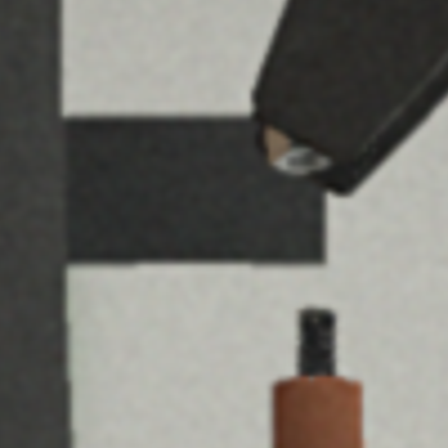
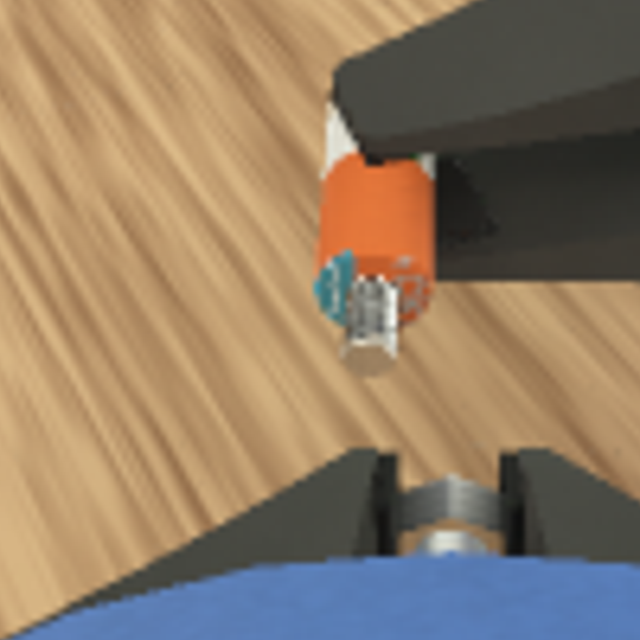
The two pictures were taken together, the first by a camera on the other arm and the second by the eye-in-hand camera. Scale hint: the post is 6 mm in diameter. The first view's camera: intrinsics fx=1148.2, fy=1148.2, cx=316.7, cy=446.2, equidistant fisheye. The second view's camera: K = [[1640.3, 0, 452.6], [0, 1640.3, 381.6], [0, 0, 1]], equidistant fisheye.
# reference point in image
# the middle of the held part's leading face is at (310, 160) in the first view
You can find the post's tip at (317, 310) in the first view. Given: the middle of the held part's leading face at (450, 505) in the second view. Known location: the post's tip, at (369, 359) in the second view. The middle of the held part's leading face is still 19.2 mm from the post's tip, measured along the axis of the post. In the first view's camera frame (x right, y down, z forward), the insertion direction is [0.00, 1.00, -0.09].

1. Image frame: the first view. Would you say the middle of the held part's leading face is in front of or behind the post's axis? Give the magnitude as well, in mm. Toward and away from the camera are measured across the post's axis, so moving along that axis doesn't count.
in front, 8 mm
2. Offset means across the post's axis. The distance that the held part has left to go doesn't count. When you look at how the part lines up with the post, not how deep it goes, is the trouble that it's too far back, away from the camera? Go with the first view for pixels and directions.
No
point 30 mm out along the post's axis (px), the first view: (317, 109)
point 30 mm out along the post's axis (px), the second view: (359, 589)
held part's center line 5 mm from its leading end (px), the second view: (450, 549)
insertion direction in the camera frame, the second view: [0.00, -0.71, 0.70]
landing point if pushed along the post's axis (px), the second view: (449, 365)
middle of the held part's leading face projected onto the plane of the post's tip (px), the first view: (310, 298)
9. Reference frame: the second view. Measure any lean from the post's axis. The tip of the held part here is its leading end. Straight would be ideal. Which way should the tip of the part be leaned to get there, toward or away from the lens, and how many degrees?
Away from the lens, 6.5°
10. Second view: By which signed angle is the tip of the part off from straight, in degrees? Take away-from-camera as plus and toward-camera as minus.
-6.5°
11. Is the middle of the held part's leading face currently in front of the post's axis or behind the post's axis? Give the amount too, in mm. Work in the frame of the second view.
behind, 1 mm
